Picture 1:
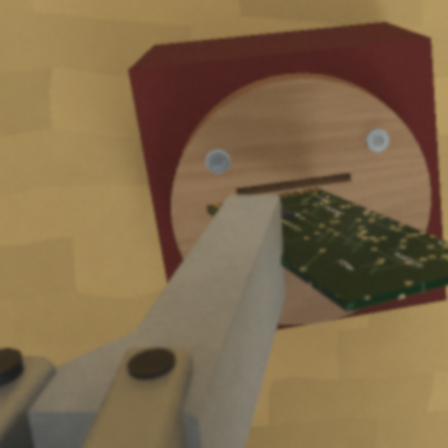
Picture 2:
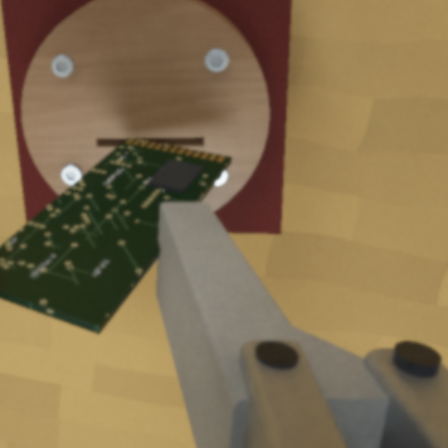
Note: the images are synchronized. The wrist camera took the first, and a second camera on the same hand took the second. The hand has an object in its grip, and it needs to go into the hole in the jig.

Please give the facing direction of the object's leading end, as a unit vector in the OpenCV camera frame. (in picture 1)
[-0.50, -0.14, 0.85]

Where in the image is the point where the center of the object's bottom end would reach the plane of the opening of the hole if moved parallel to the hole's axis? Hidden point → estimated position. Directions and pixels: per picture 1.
[262, 190]

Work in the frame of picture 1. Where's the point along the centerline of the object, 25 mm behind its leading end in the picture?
[307, 222]

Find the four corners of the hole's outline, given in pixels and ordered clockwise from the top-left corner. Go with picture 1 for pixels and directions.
[236, 188], [350, 173], [351, 181], [237, 197]

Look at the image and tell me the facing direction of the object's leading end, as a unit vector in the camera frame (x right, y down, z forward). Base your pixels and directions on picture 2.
[0.50, -0.40, 0.76]

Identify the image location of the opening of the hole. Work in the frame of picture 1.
[294, 185]

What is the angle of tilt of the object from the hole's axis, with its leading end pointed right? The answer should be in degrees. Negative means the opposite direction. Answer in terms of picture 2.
18

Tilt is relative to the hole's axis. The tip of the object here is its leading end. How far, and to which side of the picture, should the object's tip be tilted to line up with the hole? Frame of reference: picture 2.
18° to the left

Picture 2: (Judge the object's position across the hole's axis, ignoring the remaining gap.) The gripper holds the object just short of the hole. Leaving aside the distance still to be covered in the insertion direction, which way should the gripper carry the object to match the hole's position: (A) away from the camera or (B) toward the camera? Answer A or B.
A

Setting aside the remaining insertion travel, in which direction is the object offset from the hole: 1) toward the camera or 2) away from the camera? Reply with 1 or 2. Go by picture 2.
1

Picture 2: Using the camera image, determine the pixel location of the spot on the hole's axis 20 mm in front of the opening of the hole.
[142, 170]

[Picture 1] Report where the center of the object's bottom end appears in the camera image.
[263, 199]

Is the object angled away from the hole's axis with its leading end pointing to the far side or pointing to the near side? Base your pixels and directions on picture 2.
Near side

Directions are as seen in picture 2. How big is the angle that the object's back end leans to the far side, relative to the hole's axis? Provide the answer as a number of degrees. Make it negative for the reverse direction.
8

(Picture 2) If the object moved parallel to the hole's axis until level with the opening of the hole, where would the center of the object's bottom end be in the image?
[179, 140]

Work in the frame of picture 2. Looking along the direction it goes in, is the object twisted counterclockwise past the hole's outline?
No.

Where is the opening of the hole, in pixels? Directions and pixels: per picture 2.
[149, 142]

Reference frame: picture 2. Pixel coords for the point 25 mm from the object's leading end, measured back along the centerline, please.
[136, 192]

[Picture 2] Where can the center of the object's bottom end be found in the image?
[178, 149]
